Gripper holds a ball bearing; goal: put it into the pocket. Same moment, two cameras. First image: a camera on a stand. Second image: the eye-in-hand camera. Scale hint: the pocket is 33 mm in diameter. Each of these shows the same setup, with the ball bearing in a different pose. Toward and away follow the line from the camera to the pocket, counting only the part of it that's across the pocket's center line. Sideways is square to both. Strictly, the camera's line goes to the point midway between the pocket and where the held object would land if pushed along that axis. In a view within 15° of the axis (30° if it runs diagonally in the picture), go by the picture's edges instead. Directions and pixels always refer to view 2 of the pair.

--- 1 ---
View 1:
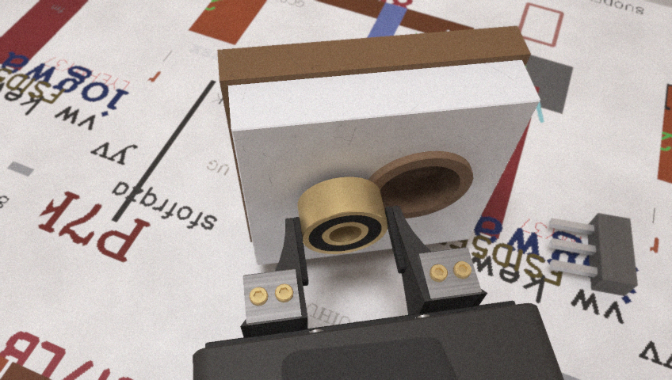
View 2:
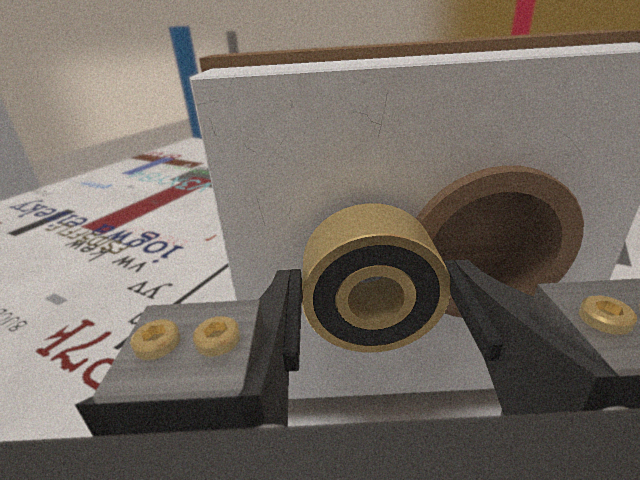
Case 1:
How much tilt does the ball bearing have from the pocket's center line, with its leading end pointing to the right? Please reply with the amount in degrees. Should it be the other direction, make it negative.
0
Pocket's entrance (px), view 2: (494, 253)
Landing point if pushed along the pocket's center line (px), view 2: (367, 262)

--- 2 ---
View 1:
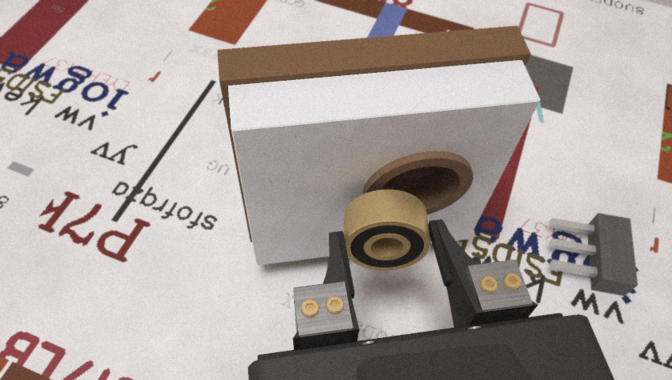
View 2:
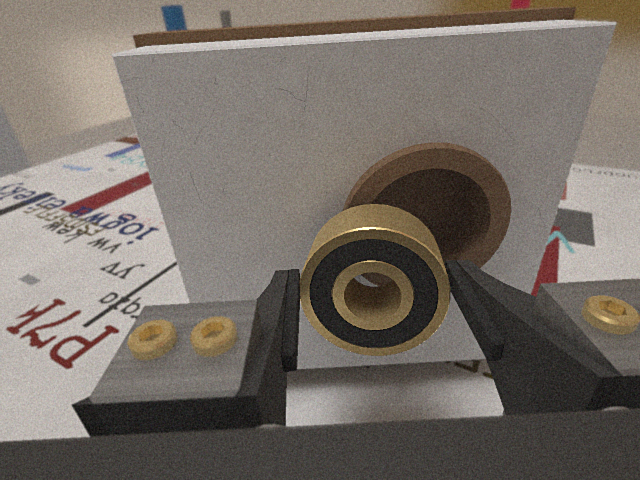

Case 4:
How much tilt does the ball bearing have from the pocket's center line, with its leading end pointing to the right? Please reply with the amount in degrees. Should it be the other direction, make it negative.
6
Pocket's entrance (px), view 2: (425, 229)
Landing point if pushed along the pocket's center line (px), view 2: (369, 251)
